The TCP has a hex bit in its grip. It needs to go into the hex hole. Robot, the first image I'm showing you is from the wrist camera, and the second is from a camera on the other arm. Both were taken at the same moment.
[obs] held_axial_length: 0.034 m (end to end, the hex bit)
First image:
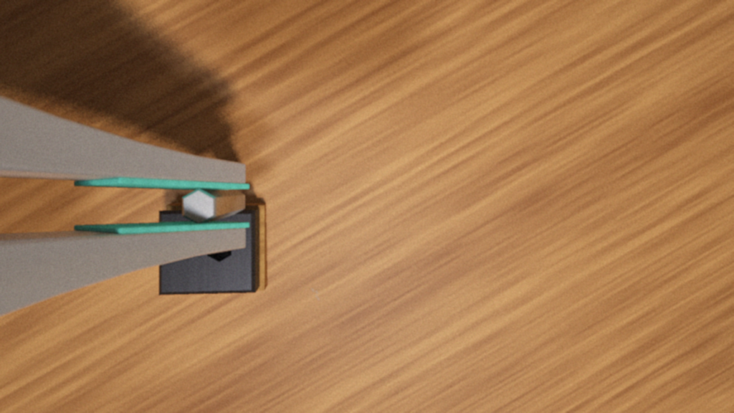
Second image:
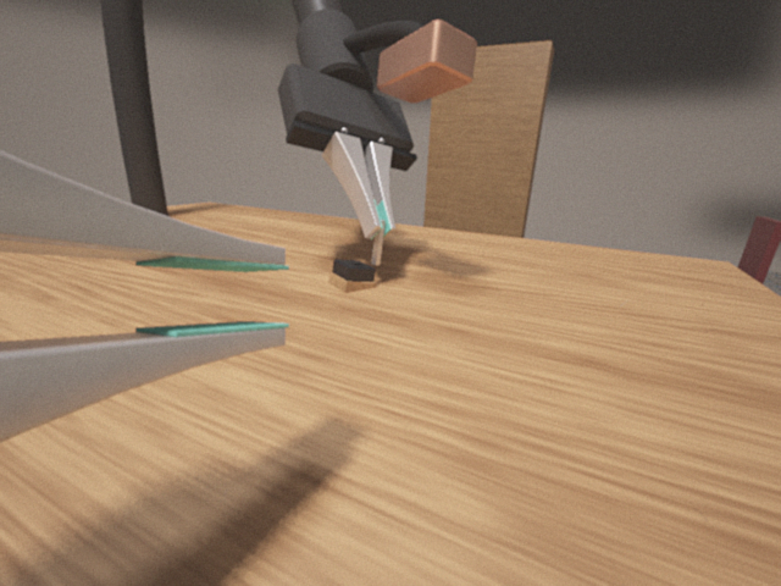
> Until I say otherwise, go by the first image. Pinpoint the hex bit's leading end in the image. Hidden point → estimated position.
(233, 201)
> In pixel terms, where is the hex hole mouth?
(219, 248)
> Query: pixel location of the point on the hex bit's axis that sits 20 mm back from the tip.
(216, 204)
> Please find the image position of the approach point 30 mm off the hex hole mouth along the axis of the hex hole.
(185, 263)
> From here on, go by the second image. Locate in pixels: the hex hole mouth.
(358, 264)
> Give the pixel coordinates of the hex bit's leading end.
(375, 264)
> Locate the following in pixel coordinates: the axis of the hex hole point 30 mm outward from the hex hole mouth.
(364, 224)
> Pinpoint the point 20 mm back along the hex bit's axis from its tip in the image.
(378, 238)
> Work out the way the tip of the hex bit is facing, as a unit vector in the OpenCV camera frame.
[-0.13, 0.95, 0.28]
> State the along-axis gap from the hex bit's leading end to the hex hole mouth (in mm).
1
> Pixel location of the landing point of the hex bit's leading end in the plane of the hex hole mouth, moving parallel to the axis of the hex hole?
(375, 266)
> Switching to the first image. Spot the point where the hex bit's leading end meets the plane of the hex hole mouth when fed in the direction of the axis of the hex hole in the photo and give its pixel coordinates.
(234, 201)
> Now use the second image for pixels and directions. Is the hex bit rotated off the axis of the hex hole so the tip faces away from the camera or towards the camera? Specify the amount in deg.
1 deg away
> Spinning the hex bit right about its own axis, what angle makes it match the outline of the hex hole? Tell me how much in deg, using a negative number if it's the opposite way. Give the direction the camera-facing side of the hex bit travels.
0
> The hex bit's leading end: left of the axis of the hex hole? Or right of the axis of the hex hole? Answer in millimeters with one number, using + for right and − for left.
+13
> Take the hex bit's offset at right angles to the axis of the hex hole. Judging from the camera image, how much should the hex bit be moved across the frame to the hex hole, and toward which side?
13 mm toward the left
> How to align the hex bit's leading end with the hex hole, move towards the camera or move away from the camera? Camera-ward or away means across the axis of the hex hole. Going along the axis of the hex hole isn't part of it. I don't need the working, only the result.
towards
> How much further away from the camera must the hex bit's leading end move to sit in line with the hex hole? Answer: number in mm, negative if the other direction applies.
-3
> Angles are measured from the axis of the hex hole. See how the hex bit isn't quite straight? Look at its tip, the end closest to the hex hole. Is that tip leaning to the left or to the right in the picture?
Right
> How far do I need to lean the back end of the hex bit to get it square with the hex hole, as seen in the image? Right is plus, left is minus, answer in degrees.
2°
